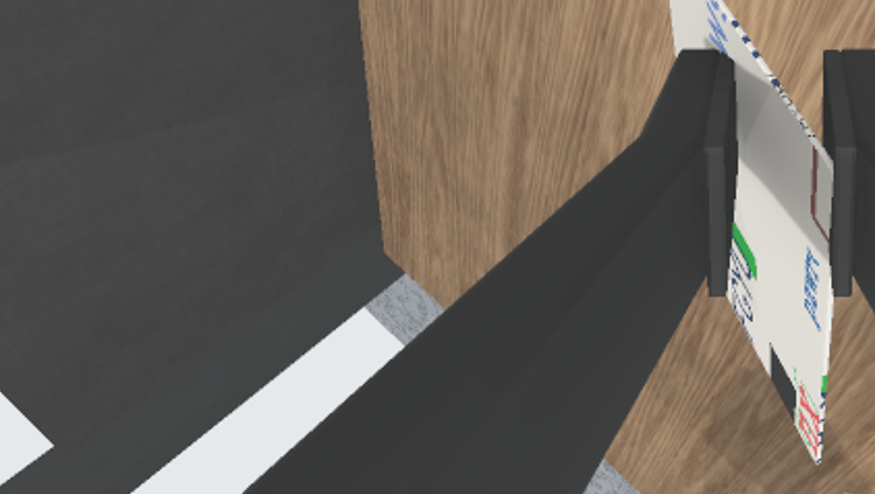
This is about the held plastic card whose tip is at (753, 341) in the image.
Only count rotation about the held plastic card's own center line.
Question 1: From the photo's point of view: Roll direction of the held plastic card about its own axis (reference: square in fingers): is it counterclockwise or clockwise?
Counterclockwise
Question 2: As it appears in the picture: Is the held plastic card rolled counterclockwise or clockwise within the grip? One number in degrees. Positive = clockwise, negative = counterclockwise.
-27
